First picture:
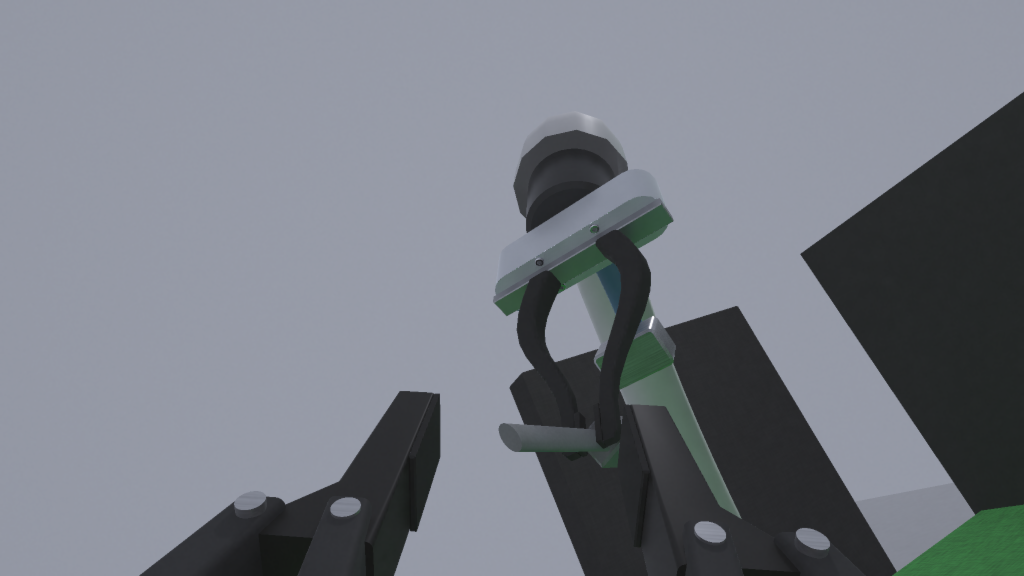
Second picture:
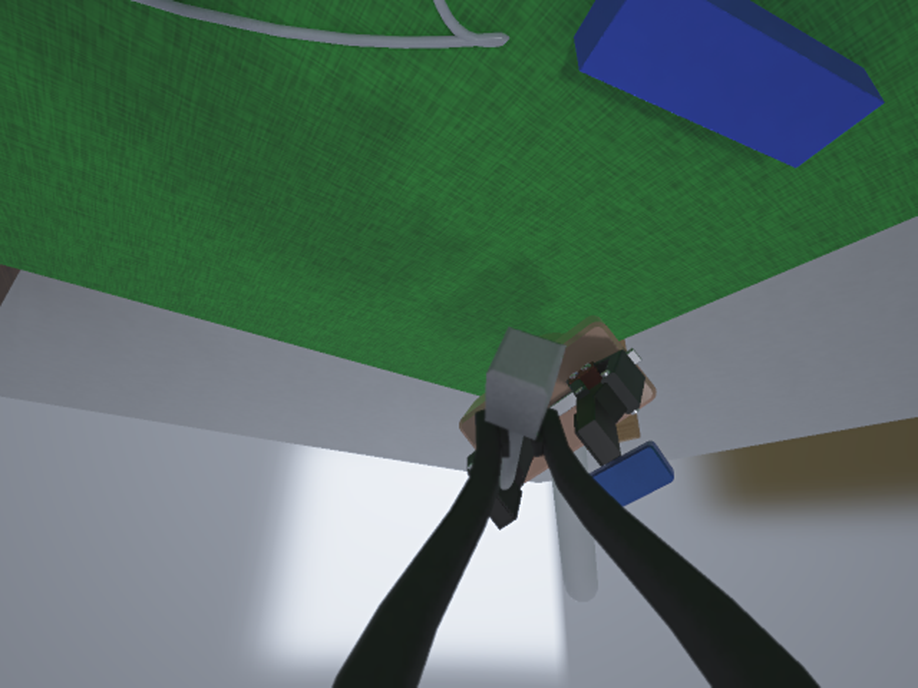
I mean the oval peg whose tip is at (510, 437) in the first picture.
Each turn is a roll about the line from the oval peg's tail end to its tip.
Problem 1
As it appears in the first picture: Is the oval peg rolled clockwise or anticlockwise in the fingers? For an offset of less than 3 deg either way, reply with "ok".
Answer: Anticlockwise
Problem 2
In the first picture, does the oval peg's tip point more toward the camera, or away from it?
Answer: Toward
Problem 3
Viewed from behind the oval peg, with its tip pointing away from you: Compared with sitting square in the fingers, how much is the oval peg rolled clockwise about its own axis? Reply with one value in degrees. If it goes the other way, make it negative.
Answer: 25
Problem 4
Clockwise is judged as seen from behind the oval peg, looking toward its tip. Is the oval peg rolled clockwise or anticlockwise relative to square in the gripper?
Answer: Clockwise
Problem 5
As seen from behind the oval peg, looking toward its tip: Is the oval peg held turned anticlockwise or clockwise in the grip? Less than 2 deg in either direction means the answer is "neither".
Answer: Clockwise
